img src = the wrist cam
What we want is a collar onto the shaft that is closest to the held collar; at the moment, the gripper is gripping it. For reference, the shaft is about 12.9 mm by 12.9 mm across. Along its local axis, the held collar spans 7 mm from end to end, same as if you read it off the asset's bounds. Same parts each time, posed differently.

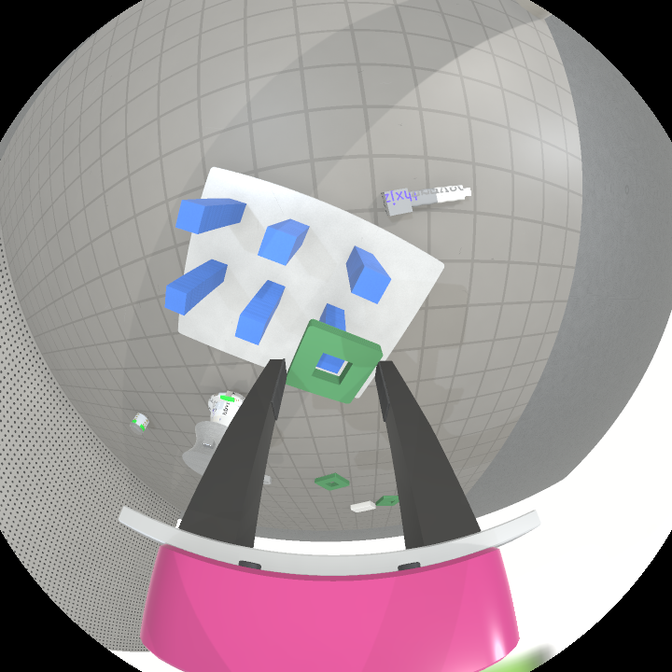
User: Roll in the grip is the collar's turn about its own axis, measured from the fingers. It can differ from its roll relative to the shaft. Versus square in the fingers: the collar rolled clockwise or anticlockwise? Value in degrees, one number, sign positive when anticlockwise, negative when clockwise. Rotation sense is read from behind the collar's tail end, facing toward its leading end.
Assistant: -23

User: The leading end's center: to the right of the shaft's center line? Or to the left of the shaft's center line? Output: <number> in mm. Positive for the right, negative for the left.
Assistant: +0.5

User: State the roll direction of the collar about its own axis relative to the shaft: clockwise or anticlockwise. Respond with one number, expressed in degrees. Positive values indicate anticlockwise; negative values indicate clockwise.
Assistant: 0
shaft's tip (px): [330, 360]
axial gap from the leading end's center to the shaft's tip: 0.2 mm

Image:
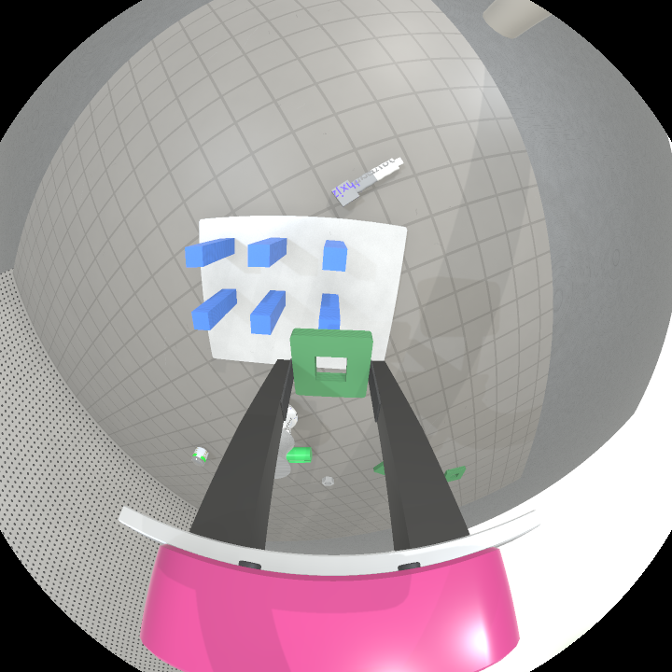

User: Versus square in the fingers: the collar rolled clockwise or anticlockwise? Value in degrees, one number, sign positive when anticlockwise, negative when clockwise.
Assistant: 0

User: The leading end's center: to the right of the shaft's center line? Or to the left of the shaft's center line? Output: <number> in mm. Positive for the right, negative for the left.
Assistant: +1.7

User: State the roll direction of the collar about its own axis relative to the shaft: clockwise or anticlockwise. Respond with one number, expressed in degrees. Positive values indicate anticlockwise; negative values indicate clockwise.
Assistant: +3
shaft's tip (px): [328, 329]
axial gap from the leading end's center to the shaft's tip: 31.6 mm
